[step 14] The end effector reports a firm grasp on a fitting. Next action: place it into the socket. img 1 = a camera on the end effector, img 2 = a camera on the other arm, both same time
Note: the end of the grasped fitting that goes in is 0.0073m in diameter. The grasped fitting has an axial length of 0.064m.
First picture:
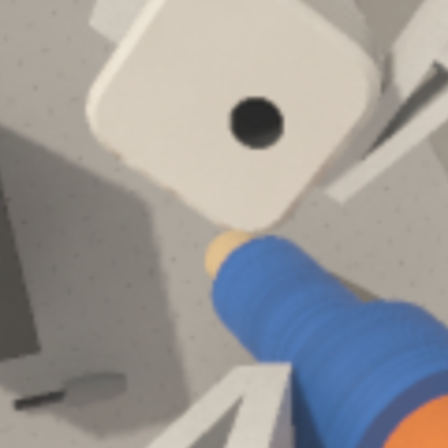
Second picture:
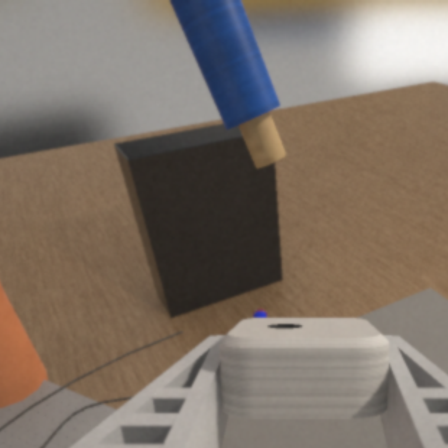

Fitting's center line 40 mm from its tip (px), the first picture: [385, 406]
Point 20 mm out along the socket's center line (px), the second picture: [284, 238]
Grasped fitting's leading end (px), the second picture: [271, 161]

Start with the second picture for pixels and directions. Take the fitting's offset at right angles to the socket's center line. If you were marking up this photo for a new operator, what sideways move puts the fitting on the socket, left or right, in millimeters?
Right, 2.8 mm

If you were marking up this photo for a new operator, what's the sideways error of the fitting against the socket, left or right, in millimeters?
Left, 2.8 mm
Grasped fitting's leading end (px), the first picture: [232, 256]
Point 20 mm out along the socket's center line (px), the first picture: [240, 175]

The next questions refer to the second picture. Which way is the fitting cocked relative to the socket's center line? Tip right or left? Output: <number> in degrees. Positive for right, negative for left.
23

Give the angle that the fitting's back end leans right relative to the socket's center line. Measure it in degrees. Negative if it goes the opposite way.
-23
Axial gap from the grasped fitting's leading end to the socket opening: 0.0372 m
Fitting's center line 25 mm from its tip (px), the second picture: [221, 38]

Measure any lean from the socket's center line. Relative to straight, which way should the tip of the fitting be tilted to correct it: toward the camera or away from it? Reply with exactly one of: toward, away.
toward

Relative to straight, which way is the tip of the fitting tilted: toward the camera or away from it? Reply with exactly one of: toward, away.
away
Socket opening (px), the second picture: [285, 326]
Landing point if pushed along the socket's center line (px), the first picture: [264, 146]

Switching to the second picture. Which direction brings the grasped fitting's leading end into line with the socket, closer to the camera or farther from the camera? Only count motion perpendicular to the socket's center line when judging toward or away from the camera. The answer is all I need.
Closer

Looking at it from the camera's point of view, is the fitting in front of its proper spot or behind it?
behind
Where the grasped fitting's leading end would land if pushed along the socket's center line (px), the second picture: [273, 324]
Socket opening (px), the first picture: [256, 123]

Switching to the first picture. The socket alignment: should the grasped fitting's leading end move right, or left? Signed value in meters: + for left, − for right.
0.0020

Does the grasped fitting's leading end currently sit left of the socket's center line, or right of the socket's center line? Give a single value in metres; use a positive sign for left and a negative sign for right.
-0.0020

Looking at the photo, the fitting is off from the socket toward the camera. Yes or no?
No

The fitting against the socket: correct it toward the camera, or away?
toward the camera
